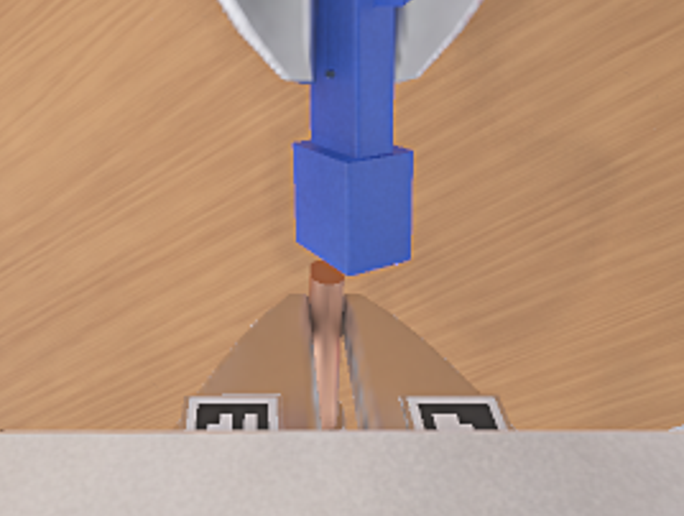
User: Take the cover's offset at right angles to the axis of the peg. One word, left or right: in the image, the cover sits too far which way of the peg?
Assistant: right

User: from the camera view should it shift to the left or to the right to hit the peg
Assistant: to the left

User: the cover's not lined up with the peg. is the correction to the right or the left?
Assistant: to the left

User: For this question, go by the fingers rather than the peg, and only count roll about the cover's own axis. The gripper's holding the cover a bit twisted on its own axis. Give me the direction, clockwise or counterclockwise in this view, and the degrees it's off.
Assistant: Counterclockwise, 20°

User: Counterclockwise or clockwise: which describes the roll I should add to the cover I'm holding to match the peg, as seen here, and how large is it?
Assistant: Clockwise, 25°.

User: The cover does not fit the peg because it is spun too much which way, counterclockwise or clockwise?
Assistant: counterclockwise

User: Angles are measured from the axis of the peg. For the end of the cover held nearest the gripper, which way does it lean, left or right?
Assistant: left

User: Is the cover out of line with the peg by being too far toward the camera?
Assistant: Yes

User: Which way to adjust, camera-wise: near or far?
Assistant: Far.
